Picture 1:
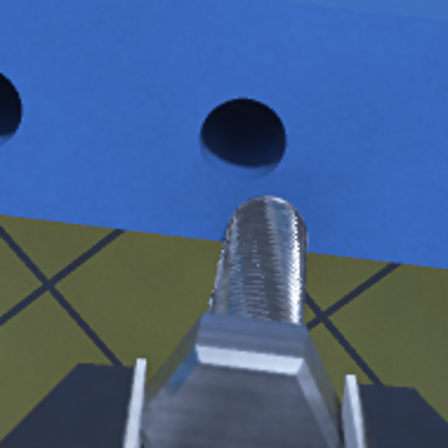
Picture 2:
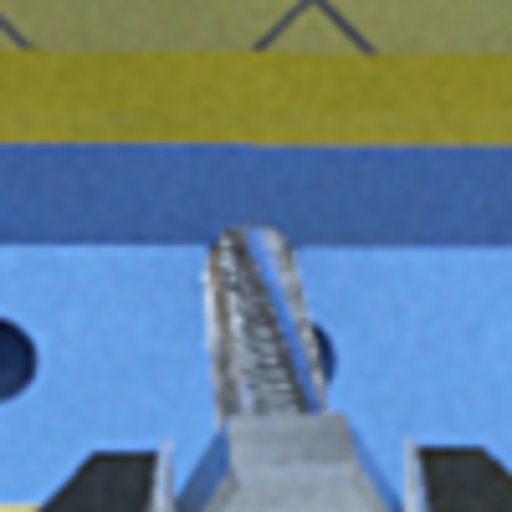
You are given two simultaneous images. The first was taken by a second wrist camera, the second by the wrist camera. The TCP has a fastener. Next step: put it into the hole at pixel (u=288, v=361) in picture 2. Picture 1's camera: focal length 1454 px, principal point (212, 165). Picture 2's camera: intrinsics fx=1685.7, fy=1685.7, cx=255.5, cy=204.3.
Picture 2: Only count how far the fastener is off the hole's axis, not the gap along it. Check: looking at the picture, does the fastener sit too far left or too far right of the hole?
Too far left
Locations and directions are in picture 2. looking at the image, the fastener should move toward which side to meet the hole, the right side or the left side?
the right side
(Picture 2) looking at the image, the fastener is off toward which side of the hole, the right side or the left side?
the left side
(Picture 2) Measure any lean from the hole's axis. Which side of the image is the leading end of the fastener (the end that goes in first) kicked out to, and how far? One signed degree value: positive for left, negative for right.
2°
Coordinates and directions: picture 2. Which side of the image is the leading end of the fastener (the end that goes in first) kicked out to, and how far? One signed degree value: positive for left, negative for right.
2°
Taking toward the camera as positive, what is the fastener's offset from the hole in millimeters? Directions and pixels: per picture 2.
9.2 mm
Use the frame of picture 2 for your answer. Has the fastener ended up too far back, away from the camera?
No
